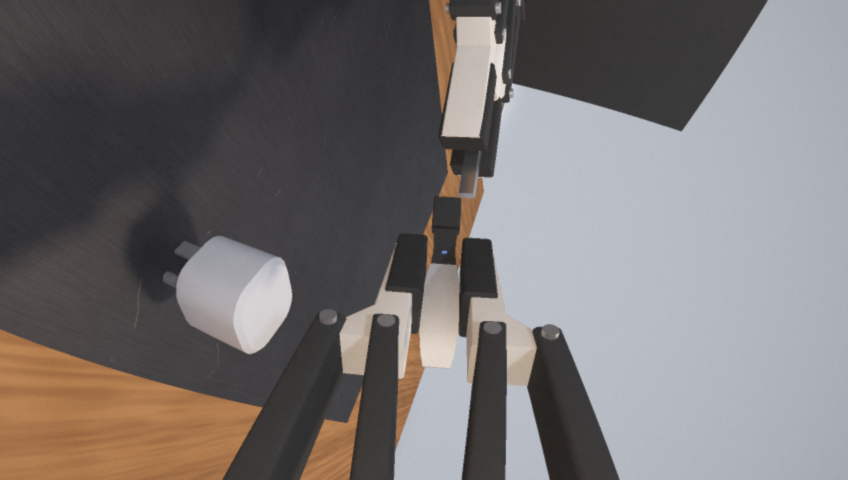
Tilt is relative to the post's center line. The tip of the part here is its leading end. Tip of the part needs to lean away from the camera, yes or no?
No
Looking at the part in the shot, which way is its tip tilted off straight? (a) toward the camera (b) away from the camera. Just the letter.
b
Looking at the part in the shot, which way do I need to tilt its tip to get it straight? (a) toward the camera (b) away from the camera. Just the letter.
a
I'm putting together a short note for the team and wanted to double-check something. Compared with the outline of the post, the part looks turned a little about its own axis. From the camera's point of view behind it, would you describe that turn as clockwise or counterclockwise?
Clockwise
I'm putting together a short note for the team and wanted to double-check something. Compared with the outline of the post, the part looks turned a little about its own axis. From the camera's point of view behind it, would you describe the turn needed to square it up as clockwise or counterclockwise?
Counterclockwise
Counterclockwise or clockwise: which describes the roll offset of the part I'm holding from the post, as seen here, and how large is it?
Clockwise, 12.5°.
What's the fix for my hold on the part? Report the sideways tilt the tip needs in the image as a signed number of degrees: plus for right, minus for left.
5.8°
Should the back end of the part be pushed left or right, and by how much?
Left, 5.8°
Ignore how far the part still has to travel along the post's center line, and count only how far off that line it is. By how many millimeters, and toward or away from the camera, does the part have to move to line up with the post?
2.0 mm toward the camera.
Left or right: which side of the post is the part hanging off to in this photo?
left
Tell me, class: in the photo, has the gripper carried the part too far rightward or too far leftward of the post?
It has carried it too far leftward.
